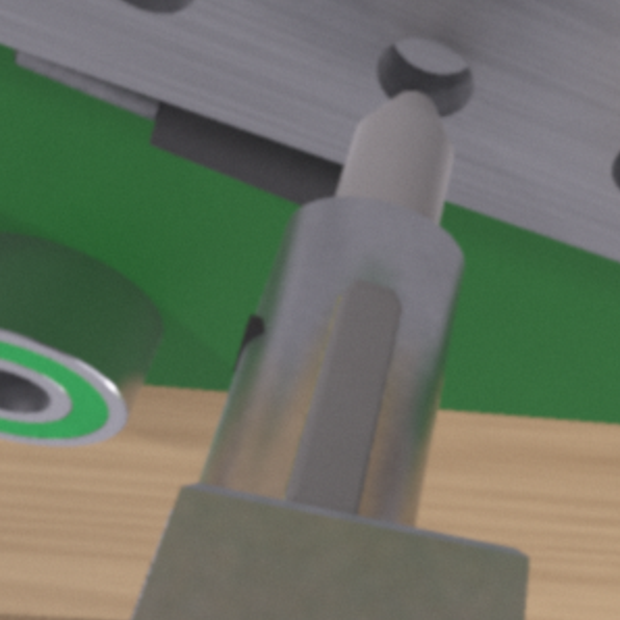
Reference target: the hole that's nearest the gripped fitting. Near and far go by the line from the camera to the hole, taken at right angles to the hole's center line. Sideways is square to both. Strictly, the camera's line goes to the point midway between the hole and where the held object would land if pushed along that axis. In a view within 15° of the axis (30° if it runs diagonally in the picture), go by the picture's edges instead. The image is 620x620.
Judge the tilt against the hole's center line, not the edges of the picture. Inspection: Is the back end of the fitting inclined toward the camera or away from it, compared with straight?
The back end is inclined 5.8° away from the camera.
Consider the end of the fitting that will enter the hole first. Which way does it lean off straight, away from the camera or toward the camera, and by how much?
Toward the camera, 5.8°
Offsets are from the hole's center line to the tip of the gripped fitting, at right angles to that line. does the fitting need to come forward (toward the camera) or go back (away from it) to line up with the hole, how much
forward, 1.8 mm
